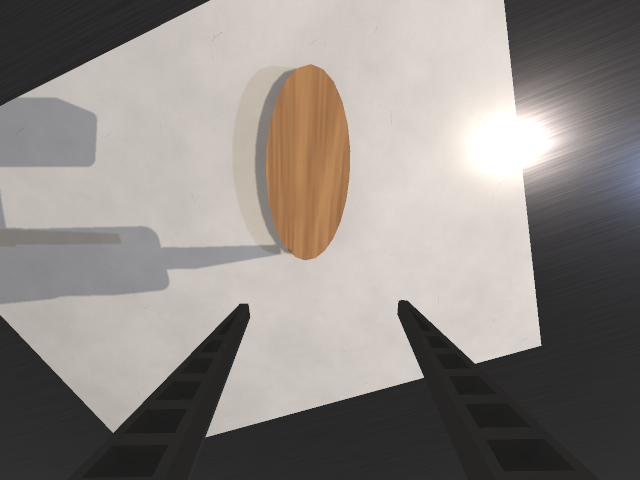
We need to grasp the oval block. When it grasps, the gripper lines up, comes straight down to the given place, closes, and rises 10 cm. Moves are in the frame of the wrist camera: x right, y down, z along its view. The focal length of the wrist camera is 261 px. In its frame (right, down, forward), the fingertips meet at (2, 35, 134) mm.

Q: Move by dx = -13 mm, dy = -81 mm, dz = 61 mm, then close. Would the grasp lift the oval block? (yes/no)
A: yes

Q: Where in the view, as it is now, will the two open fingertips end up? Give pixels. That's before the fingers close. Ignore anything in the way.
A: (254, 179) and (356, 177)

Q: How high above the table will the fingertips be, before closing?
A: 8 mm

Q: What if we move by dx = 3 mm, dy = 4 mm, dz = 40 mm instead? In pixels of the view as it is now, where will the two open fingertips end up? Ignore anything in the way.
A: (270, 299) and (384, 297)

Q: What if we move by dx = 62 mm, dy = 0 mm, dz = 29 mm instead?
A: (361, 297) and (484, 295)
